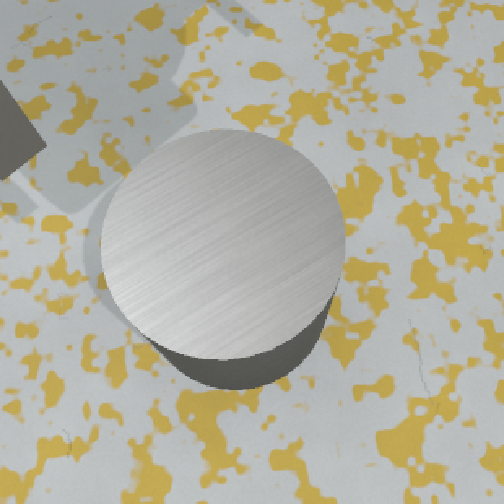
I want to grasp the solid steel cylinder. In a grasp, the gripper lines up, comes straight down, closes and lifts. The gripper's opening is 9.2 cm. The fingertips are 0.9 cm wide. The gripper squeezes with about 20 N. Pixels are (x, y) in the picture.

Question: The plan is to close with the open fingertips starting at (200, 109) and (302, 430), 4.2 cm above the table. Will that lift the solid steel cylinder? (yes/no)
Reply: yes
